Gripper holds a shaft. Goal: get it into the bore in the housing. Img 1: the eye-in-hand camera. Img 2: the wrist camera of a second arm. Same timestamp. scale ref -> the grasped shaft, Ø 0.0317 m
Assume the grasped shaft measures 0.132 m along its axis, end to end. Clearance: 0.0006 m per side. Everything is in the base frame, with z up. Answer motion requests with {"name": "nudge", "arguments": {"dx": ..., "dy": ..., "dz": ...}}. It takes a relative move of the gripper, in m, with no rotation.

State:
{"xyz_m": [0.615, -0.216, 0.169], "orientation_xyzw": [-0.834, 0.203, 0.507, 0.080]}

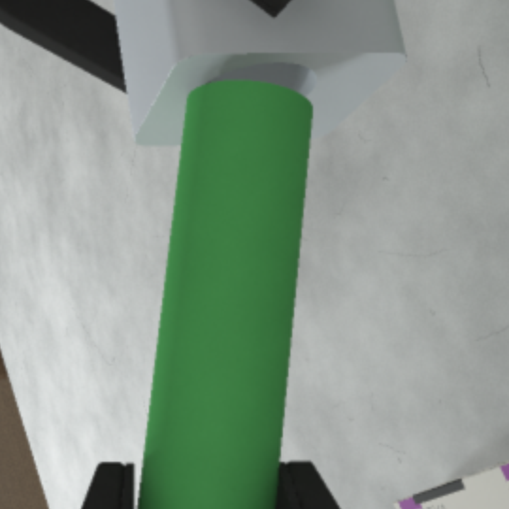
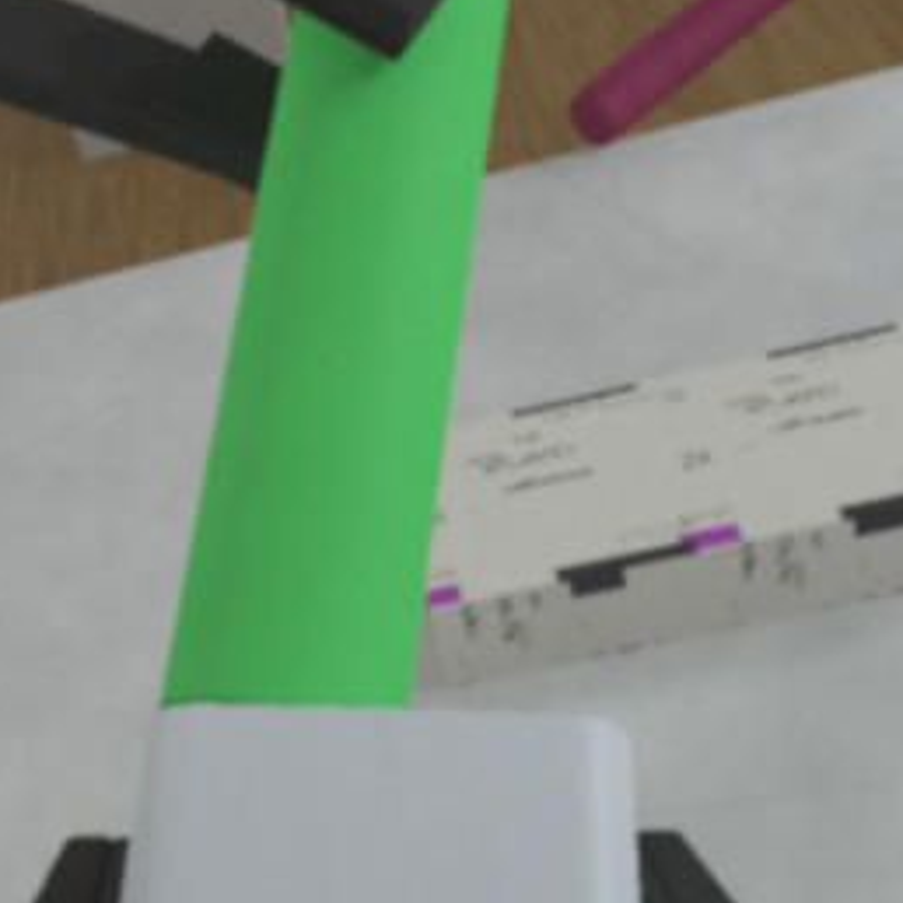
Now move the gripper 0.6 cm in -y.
{"name": "nudge", "arguments": {"dx": 0.000, "dy": -0.006, "dz": 0.000}}
